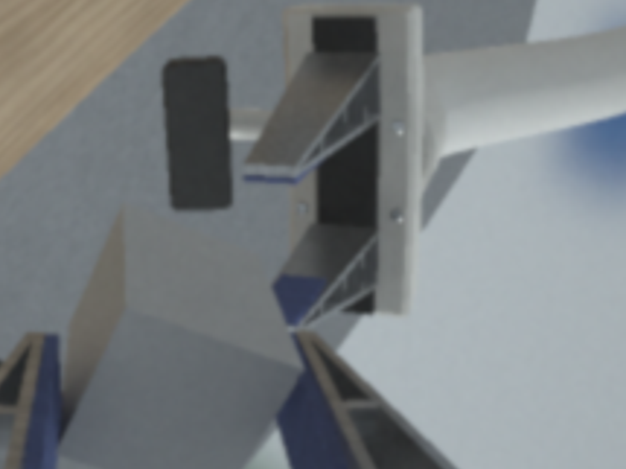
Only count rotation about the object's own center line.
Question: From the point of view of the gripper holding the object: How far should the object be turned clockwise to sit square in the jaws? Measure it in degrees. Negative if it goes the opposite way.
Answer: -22
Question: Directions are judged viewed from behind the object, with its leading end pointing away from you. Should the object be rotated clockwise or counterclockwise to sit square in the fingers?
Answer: counterclockwise
